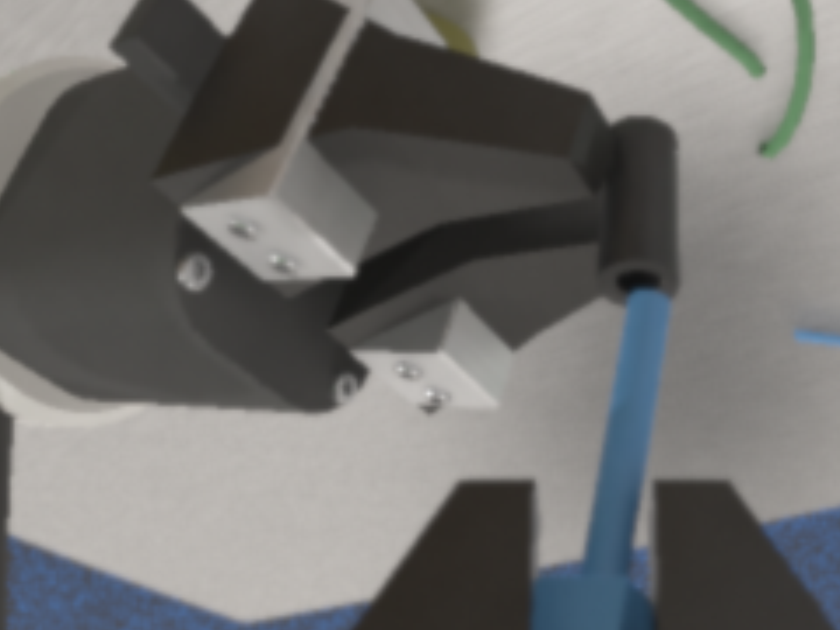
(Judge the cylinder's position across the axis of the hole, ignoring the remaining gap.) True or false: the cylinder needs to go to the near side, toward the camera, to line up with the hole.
False
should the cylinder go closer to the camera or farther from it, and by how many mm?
farther from the camera, 3.1 mm
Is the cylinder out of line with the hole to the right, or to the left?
right
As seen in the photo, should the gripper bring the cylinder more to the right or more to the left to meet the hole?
It should bring it more to the left.
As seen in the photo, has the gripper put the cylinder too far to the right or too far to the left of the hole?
It has put it too far to the right.
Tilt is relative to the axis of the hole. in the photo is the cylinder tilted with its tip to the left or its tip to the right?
right
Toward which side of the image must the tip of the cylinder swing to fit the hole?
Left
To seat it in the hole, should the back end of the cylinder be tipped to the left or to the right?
right
